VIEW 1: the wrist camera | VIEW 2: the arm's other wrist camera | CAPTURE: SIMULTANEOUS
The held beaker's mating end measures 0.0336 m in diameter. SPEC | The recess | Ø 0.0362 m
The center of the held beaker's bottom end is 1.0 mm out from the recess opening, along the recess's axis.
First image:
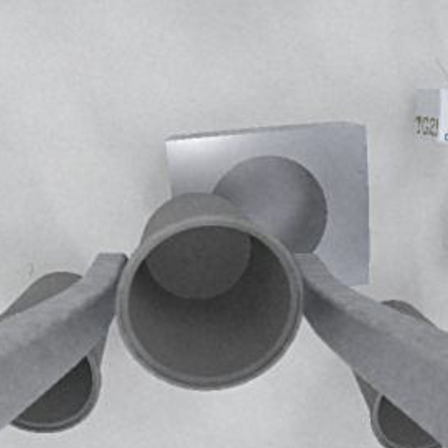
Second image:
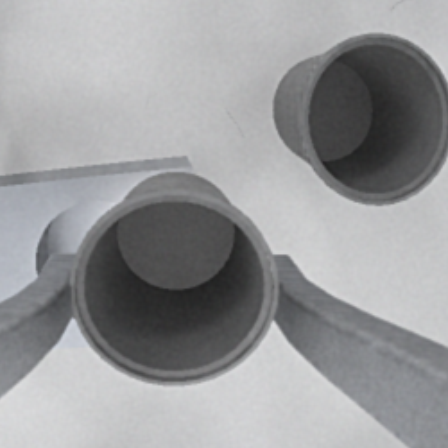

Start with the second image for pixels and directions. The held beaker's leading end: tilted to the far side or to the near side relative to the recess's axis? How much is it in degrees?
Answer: 0°

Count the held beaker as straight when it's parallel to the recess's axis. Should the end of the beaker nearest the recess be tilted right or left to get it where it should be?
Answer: left

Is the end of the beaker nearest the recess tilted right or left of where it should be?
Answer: right

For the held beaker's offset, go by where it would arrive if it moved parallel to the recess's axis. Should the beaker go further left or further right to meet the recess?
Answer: left

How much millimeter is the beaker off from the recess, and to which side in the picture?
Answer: 20.0 mm to the right

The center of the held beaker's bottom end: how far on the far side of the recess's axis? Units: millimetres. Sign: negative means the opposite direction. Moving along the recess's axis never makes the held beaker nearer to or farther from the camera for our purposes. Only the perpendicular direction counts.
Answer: -11.1

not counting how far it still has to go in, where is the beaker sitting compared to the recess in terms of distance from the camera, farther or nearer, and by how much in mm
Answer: nearer, 11.1 mm
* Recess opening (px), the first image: (268, 216)
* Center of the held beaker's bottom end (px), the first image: (197, 248)
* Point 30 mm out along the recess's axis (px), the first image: (286, 244)
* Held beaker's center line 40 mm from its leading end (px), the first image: (208, 298)
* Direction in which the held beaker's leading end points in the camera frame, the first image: [0.02, -0.25, 0.97]
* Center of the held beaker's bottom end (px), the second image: (175, 233)
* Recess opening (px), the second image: (99, 264)
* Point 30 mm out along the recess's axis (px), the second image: (88, 305)
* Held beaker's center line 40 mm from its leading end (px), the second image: (174, 283)
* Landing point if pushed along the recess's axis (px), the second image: (175, 232)
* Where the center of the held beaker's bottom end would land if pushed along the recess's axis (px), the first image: (197, 247)

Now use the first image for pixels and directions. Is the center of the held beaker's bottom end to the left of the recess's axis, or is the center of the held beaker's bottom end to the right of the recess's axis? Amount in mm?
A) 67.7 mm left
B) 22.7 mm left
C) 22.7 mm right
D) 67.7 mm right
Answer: B

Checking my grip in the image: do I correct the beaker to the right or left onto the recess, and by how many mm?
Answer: Right, 22.7 mm

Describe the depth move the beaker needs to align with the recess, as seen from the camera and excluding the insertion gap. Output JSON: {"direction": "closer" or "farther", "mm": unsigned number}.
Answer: {"direction": "closer", "mm": 2.4}

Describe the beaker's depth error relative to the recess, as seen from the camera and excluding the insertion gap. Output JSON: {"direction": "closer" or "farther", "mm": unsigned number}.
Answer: {"direction": "farther", "mm": 2.4}
